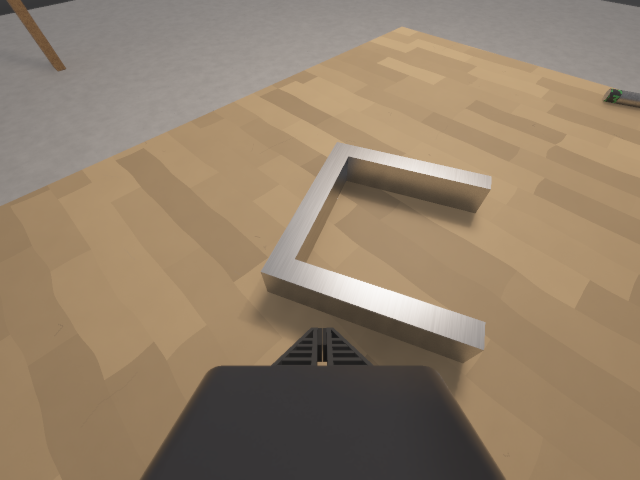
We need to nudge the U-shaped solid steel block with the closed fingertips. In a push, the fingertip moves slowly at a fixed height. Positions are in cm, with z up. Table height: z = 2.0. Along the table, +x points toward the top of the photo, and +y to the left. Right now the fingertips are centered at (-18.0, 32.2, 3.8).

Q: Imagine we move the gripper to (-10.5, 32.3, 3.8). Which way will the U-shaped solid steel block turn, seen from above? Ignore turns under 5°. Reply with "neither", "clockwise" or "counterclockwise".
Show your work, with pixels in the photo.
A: The push goes from (322, 335) to (320, 234).
In the photo, it goes mostly up.
The center of mass is at (364, 223).
The push's line passes left of the center of mass.
Pushing up, left of the center of mass, turns it clockwise.
Answer: clockwise

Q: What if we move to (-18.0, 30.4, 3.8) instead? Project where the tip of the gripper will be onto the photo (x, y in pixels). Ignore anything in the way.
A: (353, 335)

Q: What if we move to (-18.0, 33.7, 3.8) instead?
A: (295, 336)

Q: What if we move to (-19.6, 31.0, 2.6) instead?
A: (343, 371)

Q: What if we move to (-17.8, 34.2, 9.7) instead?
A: (274, 287)
